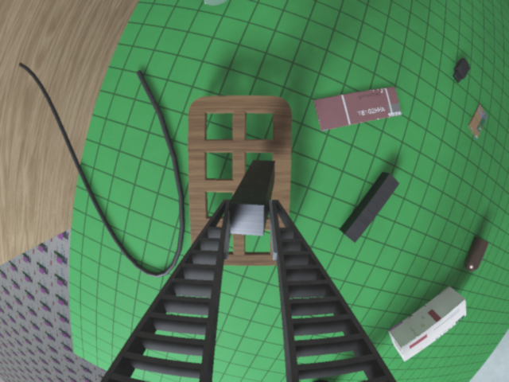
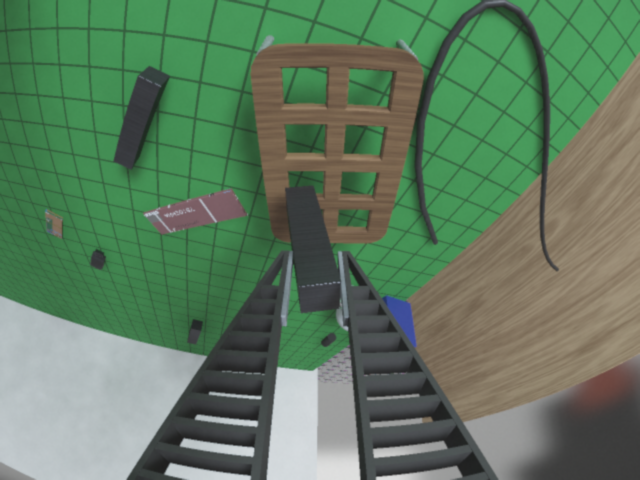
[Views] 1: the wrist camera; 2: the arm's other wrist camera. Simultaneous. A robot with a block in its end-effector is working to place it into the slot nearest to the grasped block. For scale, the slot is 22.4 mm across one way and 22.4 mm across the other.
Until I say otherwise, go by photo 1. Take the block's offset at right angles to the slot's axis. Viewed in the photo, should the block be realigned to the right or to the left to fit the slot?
Left
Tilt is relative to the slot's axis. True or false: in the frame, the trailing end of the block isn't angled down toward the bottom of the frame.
False
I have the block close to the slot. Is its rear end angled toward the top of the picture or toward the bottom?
Bottom
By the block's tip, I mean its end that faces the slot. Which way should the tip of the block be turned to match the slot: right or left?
Left
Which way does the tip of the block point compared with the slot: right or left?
Right
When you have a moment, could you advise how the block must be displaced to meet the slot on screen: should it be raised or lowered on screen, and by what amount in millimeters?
Raised, 3 mm
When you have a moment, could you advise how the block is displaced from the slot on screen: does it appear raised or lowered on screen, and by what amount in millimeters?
Lowered, 3 mm
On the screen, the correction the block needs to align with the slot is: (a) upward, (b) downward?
(a) upward
